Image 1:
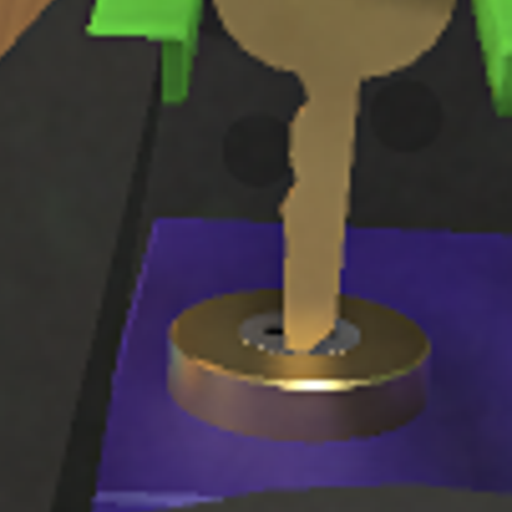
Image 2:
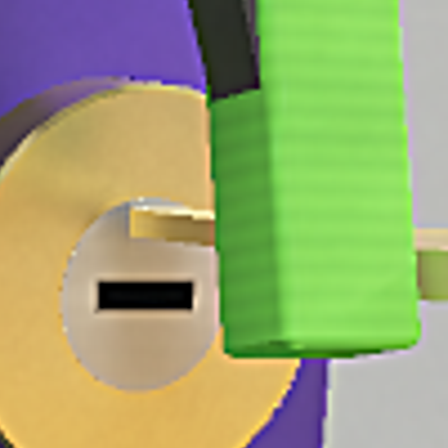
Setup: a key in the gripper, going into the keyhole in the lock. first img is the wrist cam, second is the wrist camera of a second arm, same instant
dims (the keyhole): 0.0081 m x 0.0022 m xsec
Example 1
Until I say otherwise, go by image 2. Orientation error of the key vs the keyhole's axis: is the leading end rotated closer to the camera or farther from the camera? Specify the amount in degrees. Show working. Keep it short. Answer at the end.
If it were straight, the key would be seen about 33° from end-on
It's seen about 30° from end-on
Its tail end leans 33 - 30 = 3° closer to the camera, so its leading end points farther from the camera
=> farther, 3°
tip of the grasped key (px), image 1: [297, 347]
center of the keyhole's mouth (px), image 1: [300, 332]
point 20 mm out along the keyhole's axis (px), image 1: [309, 157]
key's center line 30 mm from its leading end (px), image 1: [323, 82]
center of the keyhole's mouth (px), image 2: [145, 294]
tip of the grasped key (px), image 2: [156, 220]
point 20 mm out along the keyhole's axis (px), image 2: [308, 335]
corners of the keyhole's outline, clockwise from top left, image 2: [96, 279], [194, 279], [192, 310], [94, 310]
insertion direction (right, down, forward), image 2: [-0.53, -0.12, 0.84]
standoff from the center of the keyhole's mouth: 0.2 mm
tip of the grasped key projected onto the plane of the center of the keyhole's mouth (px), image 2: [155, 220]
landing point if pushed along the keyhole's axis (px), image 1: [297, 350]
